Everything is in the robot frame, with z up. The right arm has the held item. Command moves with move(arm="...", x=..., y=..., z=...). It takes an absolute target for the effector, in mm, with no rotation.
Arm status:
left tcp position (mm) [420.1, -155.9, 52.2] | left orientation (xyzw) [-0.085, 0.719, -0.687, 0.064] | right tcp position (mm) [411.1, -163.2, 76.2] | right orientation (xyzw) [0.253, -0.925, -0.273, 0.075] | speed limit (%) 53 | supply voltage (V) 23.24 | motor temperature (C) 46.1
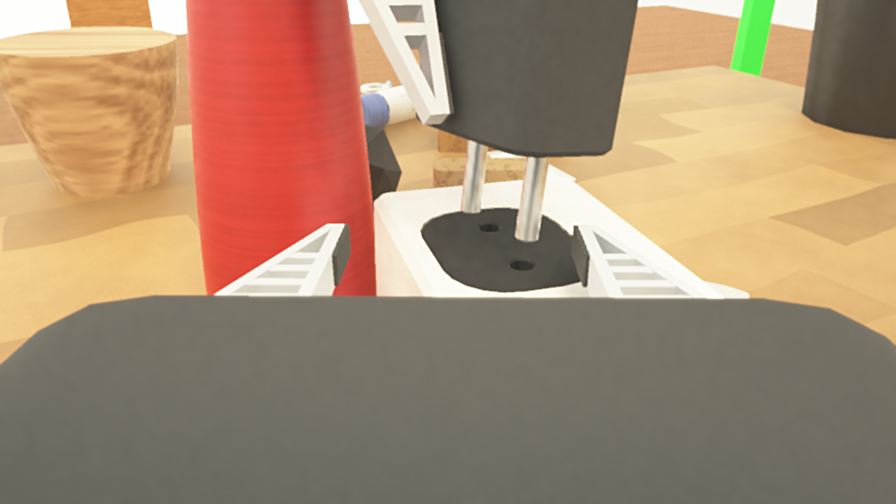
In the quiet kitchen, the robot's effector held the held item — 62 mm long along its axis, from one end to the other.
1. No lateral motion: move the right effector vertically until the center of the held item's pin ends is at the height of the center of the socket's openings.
move(arm="right", x=411.1, y=-163.2, z=68.7)
